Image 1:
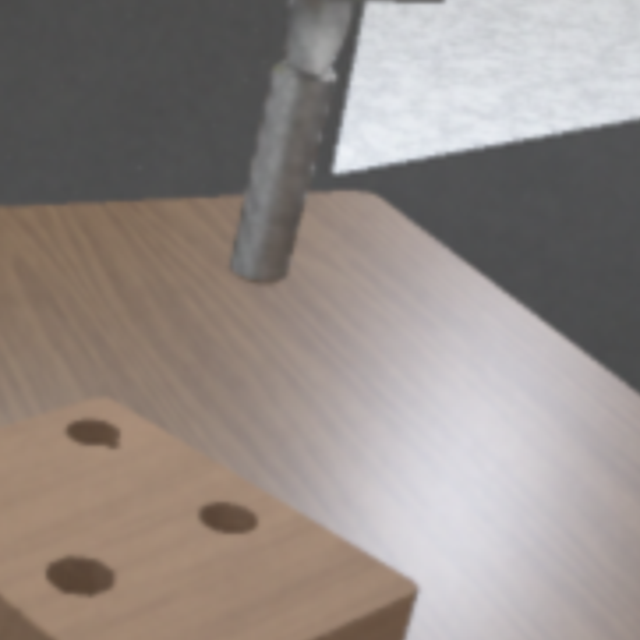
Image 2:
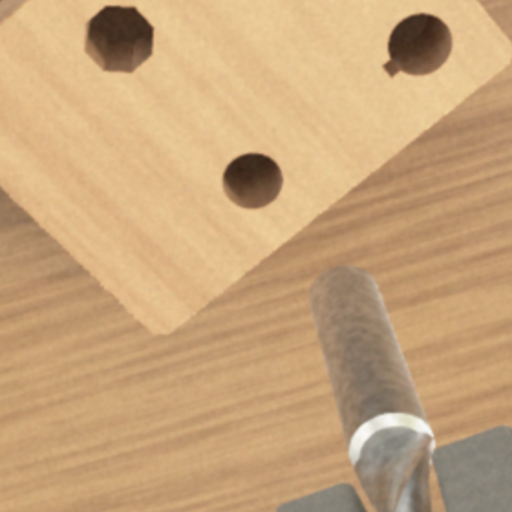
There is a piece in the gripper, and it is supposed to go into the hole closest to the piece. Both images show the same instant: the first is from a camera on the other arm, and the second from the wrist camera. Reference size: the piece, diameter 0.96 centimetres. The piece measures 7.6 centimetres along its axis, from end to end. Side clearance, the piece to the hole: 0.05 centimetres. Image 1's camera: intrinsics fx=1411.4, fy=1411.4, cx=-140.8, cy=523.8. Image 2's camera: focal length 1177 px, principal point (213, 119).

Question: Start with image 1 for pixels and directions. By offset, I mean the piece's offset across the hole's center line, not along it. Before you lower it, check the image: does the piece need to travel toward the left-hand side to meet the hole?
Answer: No
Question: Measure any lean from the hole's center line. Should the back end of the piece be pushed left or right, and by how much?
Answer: Left, 3°
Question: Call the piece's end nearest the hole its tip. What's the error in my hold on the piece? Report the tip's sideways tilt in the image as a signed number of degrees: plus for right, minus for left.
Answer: -3°
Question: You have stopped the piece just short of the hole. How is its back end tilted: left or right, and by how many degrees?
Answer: Right, 3°
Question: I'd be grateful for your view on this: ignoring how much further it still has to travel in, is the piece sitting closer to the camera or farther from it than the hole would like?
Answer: farther
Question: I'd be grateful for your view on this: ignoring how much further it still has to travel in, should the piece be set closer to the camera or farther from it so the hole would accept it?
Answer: closer
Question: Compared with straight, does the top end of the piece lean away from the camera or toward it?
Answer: away
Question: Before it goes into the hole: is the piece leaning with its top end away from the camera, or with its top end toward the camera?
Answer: away
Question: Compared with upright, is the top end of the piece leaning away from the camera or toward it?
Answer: away
